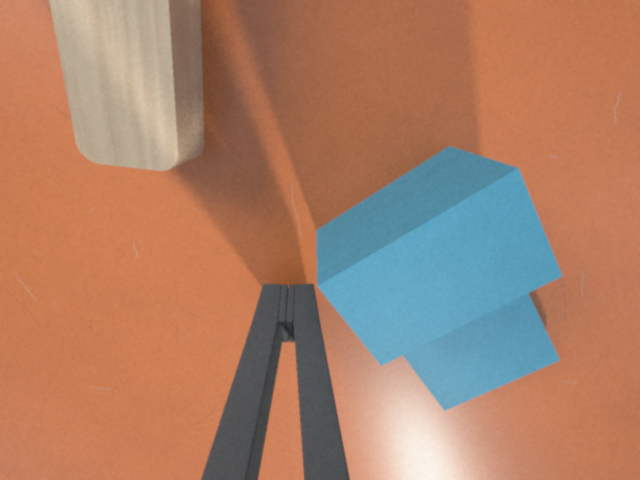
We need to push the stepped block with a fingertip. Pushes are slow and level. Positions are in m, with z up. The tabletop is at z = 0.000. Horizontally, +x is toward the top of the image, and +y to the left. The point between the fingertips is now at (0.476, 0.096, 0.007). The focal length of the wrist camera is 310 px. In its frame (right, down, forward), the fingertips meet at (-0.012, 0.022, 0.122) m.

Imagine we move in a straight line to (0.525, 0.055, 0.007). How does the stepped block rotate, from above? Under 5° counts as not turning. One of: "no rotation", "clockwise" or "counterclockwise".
clockwise
